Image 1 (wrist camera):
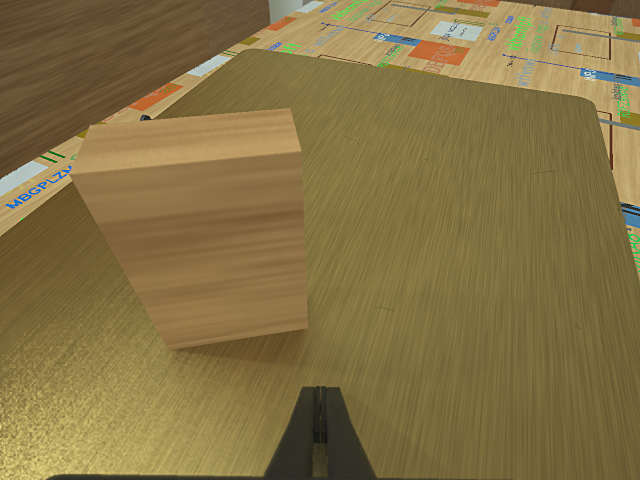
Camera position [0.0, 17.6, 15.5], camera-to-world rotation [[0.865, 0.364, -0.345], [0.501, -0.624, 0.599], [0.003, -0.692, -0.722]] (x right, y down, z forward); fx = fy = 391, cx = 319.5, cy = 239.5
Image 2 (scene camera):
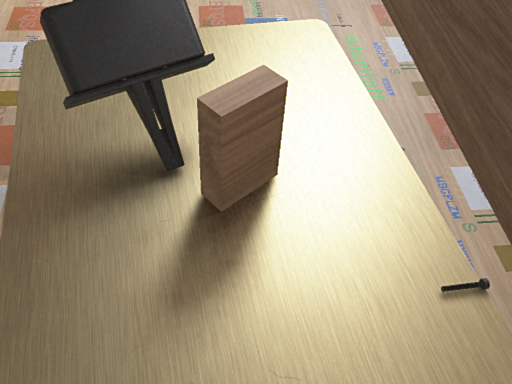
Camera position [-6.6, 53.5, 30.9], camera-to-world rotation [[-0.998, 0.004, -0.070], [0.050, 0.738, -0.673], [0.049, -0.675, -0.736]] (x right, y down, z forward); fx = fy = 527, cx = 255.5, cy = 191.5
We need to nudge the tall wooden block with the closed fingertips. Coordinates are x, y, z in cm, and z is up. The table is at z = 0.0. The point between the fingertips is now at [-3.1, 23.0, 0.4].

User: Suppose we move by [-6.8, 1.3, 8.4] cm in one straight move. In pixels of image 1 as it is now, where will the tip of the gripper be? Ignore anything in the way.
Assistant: [155, 139]

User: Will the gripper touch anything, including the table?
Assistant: Yes.

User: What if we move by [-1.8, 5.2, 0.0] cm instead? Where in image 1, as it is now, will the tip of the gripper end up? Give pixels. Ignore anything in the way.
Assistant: [342, 281]

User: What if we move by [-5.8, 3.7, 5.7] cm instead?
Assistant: [240, 176]
